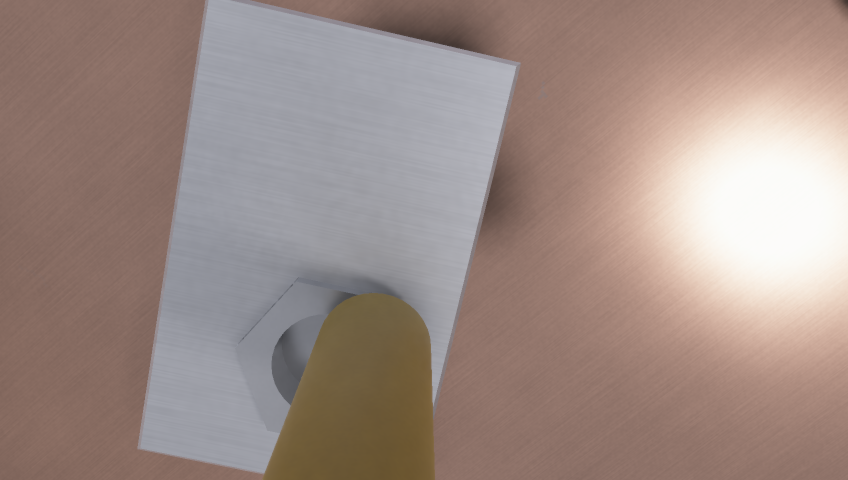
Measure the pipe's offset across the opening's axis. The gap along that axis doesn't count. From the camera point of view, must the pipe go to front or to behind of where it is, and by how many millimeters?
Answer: To behind, 8 mm
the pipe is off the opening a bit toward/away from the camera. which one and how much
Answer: toward, 8 mm
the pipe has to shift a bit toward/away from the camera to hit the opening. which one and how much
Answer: away, 8 mm
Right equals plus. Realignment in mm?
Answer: -8 mm
